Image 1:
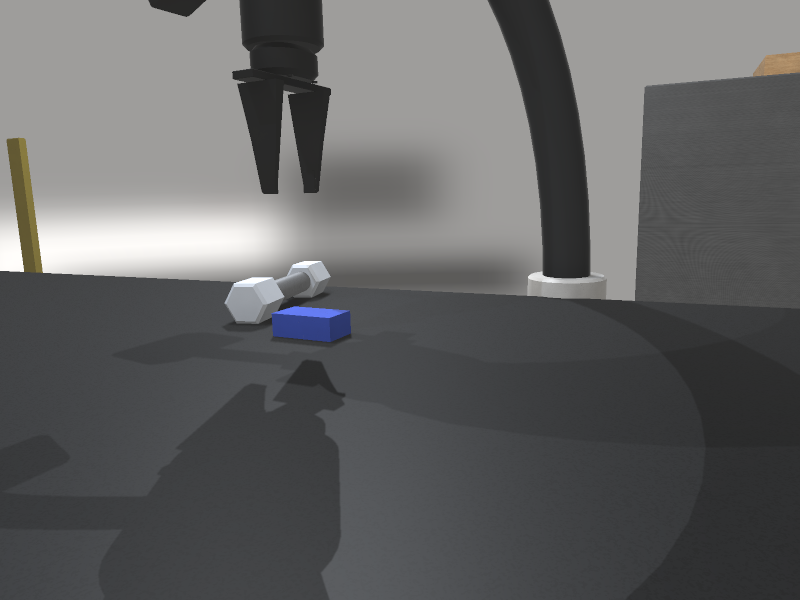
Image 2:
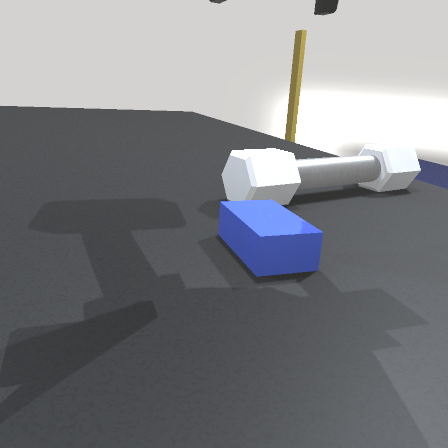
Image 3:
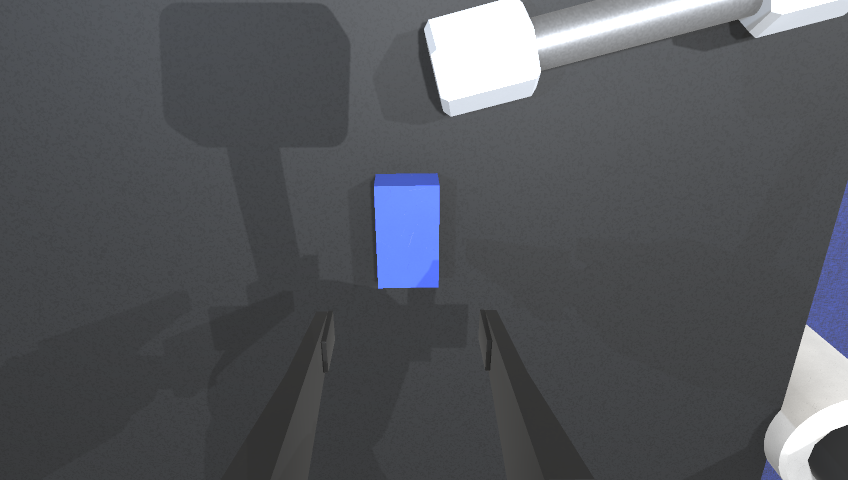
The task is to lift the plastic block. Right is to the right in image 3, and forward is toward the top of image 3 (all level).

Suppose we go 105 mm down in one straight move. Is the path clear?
Yes.
